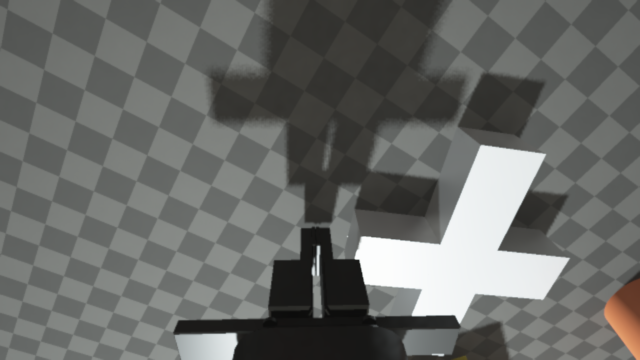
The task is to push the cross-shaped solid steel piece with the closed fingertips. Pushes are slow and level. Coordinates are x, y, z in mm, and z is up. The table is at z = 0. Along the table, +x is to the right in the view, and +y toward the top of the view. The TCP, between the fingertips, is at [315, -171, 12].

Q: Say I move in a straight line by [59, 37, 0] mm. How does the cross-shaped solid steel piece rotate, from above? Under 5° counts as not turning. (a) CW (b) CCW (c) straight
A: a

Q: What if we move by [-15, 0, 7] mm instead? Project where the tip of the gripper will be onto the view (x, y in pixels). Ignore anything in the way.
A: [285, 250]

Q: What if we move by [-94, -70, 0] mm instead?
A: [160, 337]

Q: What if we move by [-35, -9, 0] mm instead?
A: [248, 255]

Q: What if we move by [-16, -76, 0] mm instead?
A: [289, 339]

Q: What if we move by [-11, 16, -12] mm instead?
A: [293, 203]
